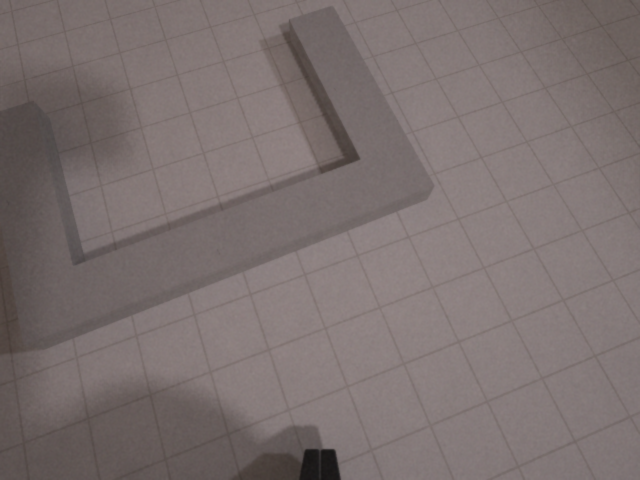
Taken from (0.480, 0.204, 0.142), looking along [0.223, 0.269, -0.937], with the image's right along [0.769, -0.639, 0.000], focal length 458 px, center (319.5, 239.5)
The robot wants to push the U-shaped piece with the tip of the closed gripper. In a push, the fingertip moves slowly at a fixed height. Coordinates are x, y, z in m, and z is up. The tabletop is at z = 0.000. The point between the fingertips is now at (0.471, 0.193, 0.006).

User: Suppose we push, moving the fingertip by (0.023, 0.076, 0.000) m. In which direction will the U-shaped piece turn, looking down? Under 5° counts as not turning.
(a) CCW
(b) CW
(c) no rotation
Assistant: c

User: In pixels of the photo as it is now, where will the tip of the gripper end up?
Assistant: (226, 214)
